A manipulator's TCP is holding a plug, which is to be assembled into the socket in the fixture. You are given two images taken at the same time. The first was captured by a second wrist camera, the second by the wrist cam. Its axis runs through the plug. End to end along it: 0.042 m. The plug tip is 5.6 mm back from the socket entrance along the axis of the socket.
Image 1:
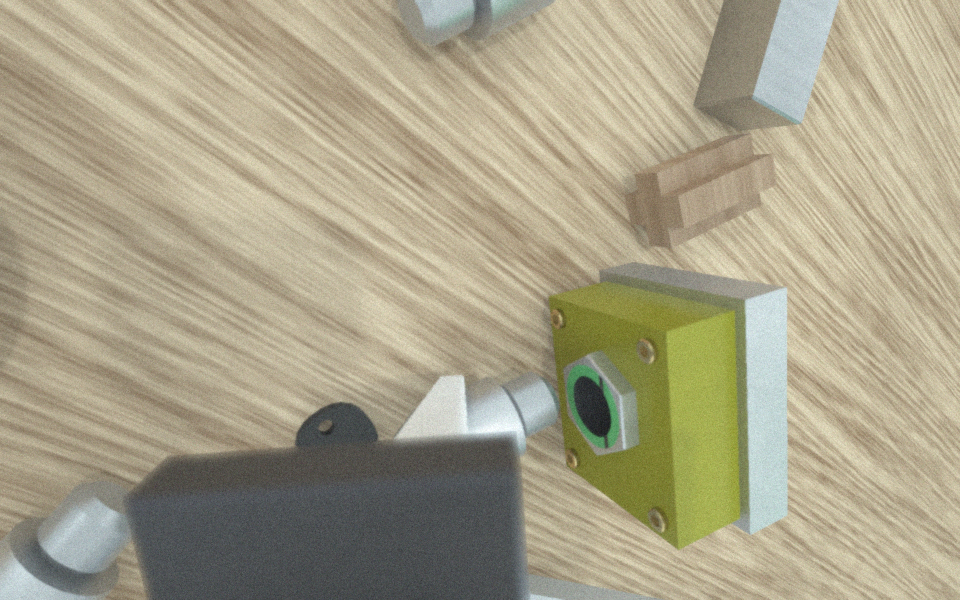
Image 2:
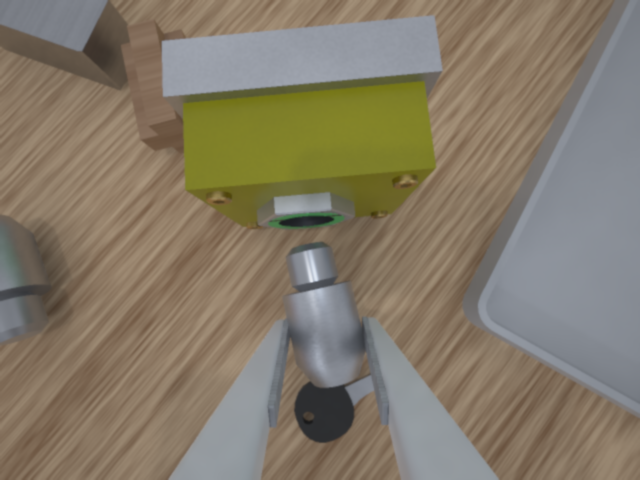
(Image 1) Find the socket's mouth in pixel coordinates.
(591, 406)
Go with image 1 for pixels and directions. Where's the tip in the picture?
(547, 394)
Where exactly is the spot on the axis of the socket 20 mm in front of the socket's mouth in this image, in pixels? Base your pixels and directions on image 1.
(524, 430)
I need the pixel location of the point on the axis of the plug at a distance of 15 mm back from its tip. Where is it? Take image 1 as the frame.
(500, 417)
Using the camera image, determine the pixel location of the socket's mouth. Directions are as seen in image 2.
(306, 221)
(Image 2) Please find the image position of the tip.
(307, 245)
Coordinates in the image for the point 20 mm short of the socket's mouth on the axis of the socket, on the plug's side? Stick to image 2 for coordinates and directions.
(312, 291)
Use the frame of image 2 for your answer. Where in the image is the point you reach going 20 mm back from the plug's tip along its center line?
(320, 306)
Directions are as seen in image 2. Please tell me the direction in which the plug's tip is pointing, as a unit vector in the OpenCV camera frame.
[-0.22, -0.97, 0.12]
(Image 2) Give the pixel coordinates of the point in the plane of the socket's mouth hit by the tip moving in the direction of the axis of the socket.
(305, 228)
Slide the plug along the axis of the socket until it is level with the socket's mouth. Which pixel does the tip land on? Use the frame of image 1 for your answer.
(565, 388)
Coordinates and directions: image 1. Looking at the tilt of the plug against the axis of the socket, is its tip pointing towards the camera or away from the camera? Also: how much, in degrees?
4° towards
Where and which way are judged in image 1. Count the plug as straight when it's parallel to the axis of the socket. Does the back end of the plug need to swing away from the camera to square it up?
No
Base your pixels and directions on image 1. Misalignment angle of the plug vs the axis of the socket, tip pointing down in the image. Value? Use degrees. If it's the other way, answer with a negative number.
-6
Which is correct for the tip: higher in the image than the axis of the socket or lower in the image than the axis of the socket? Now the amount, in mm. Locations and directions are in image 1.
6.6 mm higher
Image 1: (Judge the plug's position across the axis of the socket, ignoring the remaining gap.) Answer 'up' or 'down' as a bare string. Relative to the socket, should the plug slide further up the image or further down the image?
down
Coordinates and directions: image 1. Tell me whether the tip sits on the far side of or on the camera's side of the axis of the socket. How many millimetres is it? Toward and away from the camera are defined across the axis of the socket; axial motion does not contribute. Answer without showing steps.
10.1 mm to the far side
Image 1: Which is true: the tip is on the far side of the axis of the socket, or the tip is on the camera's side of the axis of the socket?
far side
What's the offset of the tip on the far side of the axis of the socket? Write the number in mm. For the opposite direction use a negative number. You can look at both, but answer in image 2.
12.0
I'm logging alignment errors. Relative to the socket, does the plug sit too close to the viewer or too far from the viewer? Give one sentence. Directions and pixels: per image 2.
It sits too far from the viewer.
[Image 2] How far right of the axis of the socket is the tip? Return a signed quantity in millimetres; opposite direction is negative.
-0.4
